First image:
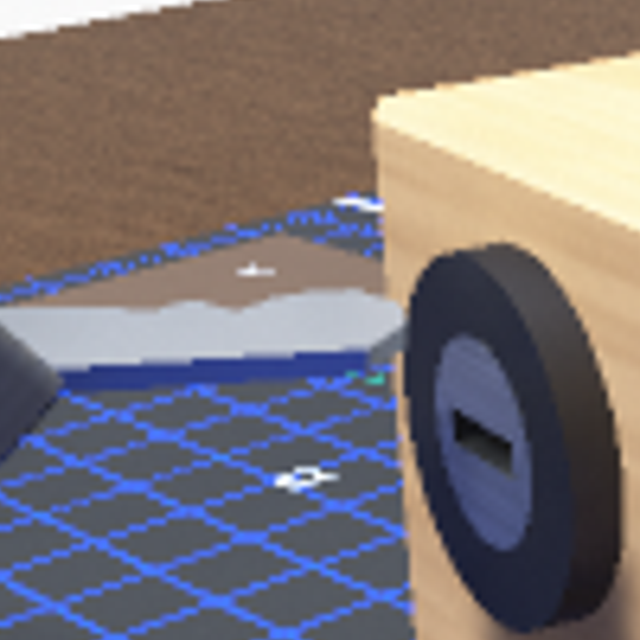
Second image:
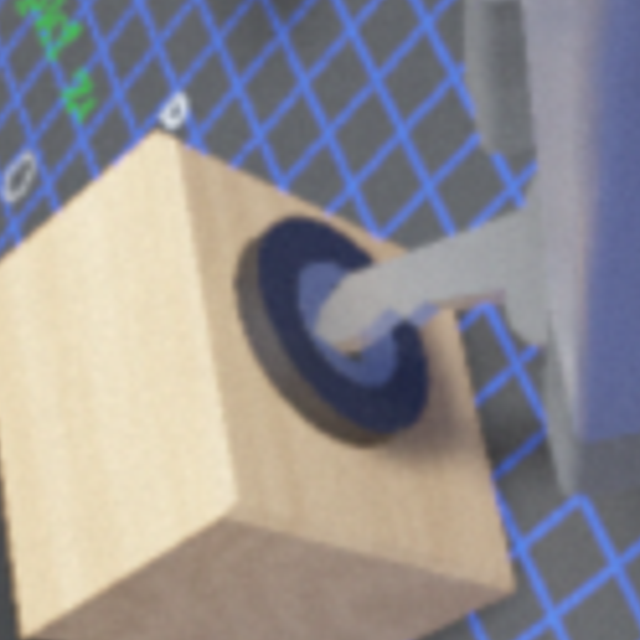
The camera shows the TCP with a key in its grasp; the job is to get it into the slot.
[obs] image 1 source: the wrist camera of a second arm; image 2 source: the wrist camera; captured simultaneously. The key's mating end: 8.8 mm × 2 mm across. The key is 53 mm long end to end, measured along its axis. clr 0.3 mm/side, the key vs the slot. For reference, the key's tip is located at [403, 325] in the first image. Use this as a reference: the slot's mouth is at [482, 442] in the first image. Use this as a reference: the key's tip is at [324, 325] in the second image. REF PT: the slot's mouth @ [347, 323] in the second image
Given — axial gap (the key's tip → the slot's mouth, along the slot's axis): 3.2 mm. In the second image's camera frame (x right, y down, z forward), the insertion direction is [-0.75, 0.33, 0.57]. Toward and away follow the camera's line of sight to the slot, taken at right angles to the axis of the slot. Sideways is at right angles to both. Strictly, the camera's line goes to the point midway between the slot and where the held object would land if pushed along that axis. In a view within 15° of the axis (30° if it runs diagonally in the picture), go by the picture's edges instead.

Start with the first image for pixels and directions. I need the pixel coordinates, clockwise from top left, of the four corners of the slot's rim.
[452, 405], [512, 442], [514, 480], [454, 442]

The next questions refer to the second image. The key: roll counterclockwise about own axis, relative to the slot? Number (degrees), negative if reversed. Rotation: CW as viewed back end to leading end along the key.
-14.9

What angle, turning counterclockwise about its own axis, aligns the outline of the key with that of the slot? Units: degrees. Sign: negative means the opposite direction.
14.9

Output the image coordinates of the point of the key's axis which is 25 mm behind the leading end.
[501, 262]

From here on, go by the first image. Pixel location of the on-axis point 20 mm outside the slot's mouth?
[205, 507]

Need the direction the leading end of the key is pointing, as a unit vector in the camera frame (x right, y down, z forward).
[0.98, -0.04, 0.21]

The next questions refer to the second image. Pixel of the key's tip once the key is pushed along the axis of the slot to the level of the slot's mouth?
[303, 340]

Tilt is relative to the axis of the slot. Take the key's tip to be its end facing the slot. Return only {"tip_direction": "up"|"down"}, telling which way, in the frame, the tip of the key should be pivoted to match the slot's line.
{"tip_direction": "down"}

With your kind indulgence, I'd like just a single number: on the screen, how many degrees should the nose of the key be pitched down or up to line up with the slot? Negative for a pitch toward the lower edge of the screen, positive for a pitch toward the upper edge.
-9.9°

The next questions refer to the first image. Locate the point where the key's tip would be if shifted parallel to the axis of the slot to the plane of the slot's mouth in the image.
[446, 316]

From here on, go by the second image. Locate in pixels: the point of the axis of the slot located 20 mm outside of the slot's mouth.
[483, 232]

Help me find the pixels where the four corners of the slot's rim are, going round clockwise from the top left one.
[331, 283], [348, 290], [363, 364], [346, 358]

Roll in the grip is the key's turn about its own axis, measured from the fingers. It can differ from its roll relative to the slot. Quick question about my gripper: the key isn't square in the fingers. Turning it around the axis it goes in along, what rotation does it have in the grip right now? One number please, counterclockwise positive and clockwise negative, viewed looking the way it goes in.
-15.4°

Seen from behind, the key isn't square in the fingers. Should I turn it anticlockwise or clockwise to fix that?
anticlockwise

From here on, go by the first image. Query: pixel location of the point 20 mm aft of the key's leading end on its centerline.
[107, 343]

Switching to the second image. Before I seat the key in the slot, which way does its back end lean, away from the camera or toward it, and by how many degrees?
Toward the camera, by 12.5 degrees.

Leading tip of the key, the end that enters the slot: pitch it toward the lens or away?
Toward the lens

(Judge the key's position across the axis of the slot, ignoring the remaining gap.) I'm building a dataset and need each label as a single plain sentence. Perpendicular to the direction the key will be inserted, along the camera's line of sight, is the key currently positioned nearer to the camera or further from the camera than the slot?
It is positioned nearer to the camera.

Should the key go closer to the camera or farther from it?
Farther

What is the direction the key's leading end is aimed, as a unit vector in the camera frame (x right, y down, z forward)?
[-0.73, 0.08, 0.67]

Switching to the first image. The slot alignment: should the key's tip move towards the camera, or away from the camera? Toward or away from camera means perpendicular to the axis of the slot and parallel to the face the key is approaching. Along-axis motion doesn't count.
towards

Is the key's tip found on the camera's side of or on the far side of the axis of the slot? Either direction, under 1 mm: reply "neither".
far side
